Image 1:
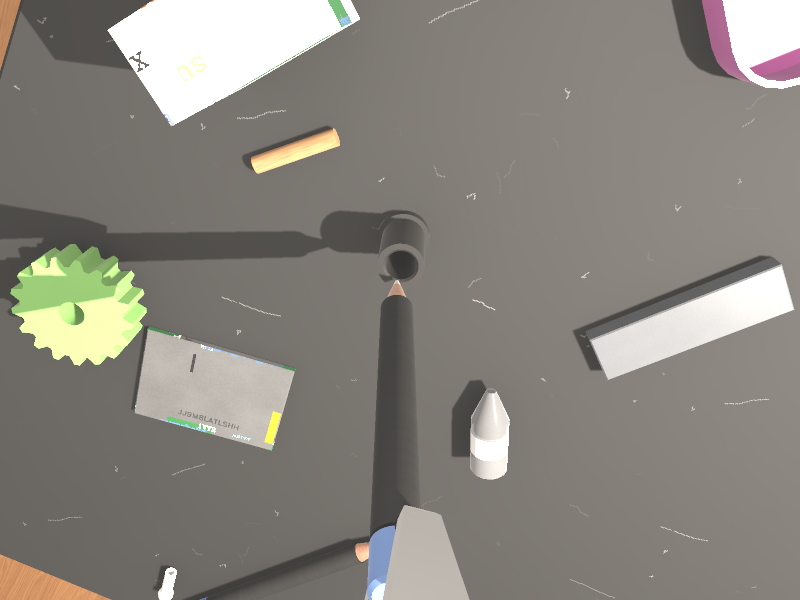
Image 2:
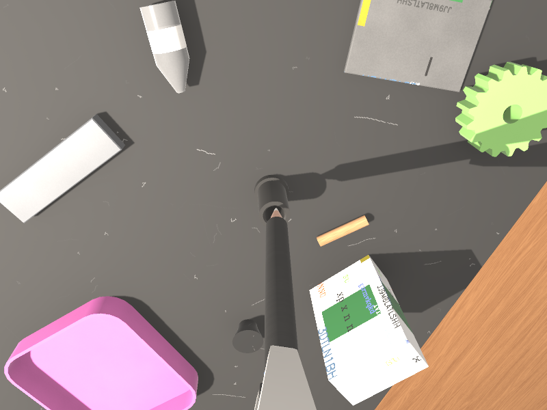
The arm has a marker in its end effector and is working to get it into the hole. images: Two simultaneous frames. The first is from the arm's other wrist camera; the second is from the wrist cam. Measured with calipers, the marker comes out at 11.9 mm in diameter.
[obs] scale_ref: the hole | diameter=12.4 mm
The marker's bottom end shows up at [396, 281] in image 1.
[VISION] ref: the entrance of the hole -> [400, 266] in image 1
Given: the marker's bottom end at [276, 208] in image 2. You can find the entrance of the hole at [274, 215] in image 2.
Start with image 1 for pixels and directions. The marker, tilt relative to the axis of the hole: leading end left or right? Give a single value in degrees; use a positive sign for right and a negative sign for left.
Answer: -3
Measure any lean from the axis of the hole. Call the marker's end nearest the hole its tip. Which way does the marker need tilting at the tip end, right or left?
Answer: Right
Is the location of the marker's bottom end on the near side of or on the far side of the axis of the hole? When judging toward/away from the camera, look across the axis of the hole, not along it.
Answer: Far side
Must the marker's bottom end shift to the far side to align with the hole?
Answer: No
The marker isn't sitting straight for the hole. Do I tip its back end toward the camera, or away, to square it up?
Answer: Toward
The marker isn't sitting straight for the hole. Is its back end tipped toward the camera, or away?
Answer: Away
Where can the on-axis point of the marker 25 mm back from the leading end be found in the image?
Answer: [396, 312]
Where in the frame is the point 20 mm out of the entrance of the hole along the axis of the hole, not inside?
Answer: [398, 287]
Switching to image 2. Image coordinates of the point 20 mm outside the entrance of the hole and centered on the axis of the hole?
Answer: [276, 232]
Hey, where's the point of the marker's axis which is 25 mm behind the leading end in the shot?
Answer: [276, 228]
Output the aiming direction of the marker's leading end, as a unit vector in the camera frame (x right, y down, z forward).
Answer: [-0.01, -0.42, 0.91]
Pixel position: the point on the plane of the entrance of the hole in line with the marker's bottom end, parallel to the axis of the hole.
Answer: [275, 207]
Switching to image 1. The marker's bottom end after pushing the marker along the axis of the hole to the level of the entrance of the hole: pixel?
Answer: [397, 278]
